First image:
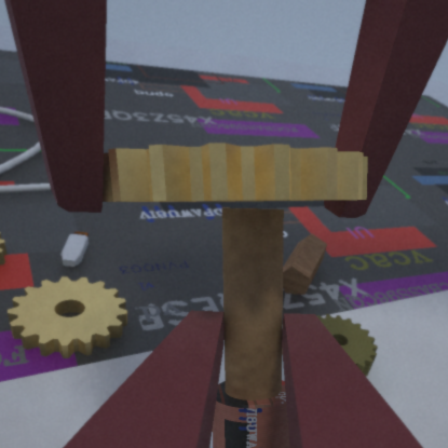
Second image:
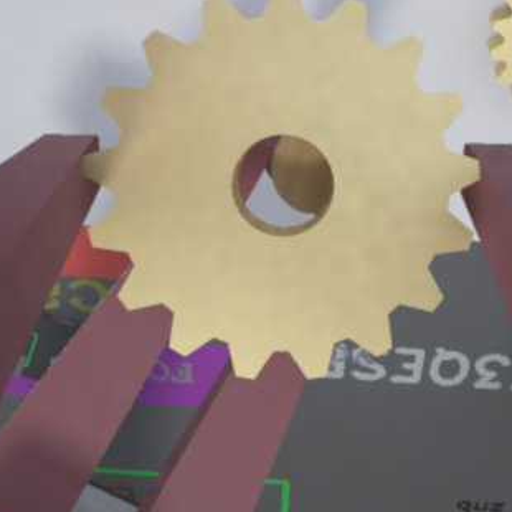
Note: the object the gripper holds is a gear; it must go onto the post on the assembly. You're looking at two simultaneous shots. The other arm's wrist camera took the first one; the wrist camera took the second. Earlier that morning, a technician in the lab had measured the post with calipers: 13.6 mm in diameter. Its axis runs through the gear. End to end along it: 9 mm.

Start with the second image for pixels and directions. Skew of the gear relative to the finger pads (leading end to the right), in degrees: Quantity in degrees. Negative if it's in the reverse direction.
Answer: 2
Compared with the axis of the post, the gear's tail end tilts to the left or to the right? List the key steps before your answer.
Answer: Leading end at (285, 179)
10 mm back along its center line: (282, 186)
If it were straight, that would be at (284, 187)
The difference has a component of 2.1 px to the left
At about 7.38 px/mm, that's 2.1 / 7.38 = 0.3 mm
Its tail end leans asin(0.3 / 10) = 2° that way, so its leading end points to the right
Answer: left
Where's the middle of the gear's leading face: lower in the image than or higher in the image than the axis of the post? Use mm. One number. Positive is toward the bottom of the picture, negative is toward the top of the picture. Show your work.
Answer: Leading end at (285, 179), post at (315, 170)
Gap along the axis ≈ 1.6 mm
Pushed straight on, it lands at (285, 178)
Its miss has a component of 8.5 px toward the bottom of the picture
Scale that way ≈ 6.57 px/mm
Offset = 8.5 / 6.57 = 1.3 mm
Answer: 1.3
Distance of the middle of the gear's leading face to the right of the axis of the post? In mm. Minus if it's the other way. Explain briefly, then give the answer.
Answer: Leading end at (285, 179), post at (315, 170)
Gap along the axis ≈ 1.6 mm
Pushed straight on, it lands at (285, 178)
Its miss has a component of 30.2 px to the left
Scale that way ≈ 6.61 px/mm
Offset = 30.2 / 6.61 = 4.6 mm
Answer: -4.6
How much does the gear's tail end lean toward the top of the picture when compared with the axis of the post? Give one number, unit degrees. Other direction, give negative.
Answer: 1
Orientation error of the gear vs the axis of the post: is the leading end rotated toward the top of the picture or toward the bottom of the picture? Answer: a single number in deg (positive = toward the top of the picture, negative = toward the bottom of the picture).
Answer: -1
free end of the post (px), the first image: (253, 208)
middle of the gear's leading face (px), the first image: (237, 200)
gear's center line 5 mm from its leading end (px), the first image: (235, 176)
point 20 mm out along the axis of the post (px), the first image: (252, 111)
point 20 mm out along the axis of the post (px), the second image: (320, 185)
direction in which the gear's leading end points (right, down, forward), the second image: [-0.04, -0.05, 1.00]
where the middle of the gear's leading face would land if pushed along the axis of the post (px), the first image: (237, 208)
